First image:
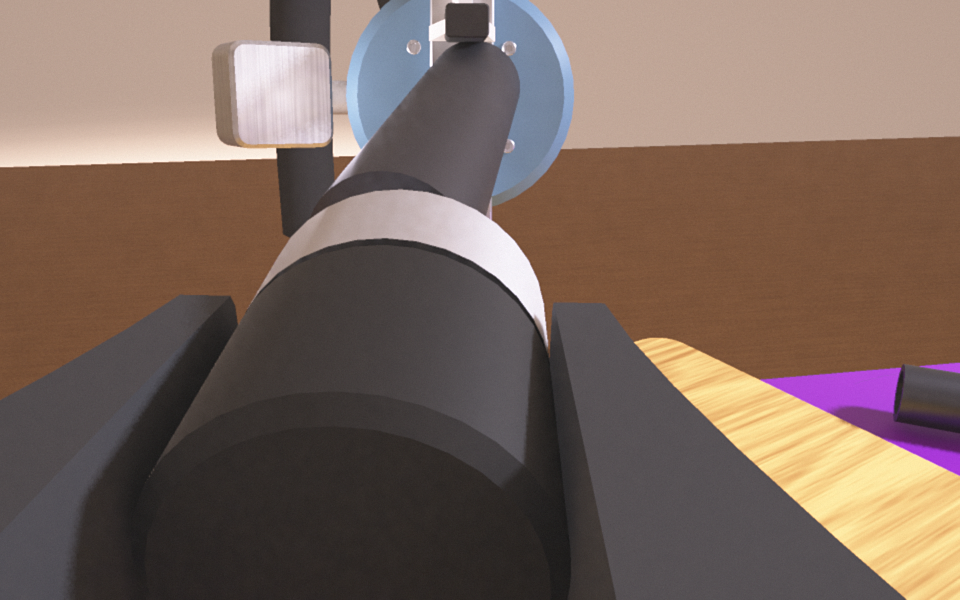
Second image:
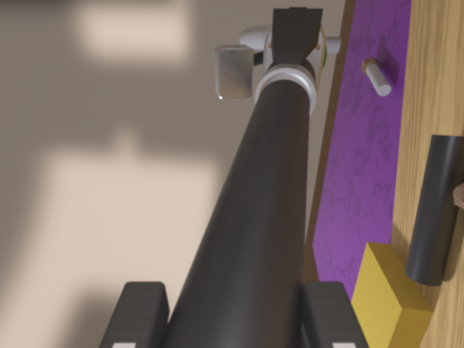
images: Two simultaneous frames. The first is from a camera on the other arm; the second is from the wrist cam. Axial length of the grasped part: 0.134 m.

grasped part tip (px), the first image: (388, 252)
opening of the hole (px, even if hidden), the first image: (405, 321)
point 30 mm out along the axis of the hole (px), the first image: (422, 239)
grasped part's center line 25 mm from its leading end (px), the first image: (414, 203)
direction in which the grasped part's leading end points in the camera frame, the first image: [-0.11, 0.45, -0.89]
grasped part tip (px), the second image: (283, 105)
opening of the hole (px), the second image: (284, 99)
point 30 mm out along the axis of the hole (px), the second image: (280, 116)
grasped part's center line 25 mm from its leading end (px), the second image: (278, 126)
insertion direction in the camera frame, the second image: [0.24, -0.55, 0.80]
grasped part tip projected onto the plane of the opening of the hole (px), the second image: (286, 91)
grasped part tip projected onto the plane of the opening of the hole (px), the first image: (366, 326)
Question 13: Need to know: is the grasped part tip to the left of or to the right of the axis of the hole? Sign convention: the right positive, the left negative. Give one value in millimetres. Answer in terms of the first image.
-5.2
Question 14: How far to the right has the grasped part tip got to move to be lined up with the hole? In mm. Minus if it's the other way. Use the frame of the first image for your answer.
5.2
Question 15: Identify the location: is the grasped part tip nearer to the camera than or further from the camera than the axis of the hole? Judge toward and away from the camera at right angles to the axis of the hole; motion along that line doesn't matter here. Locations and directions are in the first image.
further
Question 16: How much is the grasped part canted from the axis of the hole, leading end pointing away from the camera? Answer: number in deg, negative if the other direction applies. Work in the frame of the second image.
-4.9
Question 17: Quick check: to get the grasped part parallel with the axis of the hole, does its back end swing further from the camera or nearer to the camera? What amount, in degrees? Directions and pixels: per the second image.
4.9° nearer
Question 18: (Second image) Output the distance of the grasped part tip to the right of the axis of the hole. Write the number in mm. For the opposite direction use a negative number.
0.0
